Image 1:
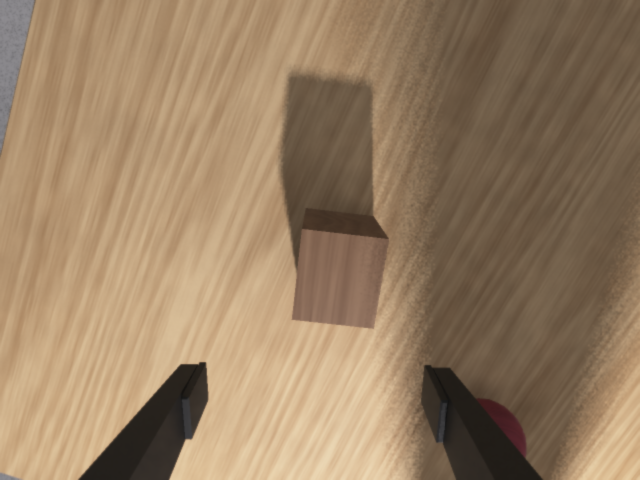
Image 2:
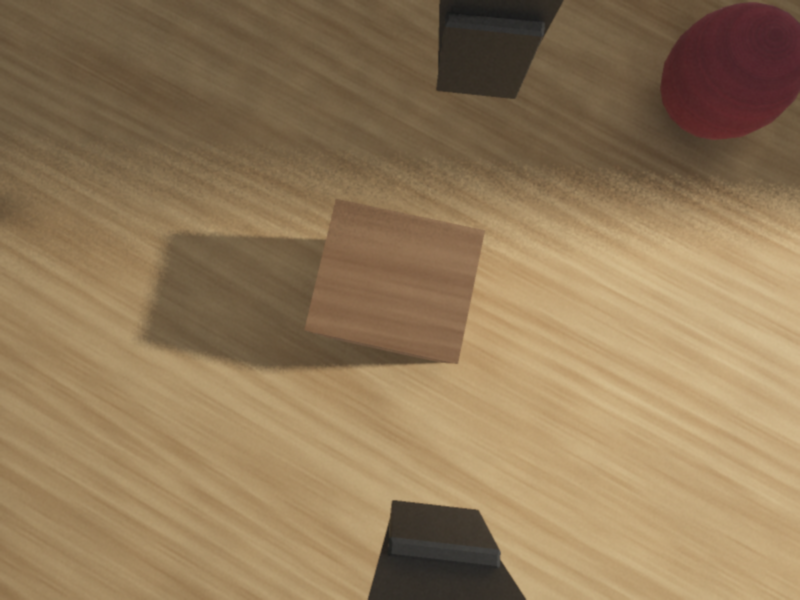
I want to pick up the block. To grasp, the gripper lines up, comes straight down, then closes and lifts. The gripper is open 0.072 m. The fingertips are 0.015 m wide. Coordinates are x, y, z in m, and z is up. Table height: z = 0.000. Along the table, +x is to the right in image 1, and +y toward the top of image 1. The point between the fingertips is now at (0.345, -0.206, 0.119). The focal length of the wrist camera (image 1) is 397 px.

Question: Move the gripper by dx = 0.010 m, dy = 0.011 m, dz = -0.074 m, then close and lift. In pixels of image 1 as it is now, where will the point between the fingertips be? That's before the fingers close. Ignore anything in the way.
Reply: (336, 275)

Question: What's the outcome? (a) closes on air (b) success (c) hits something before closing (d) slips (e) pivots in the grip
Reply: b
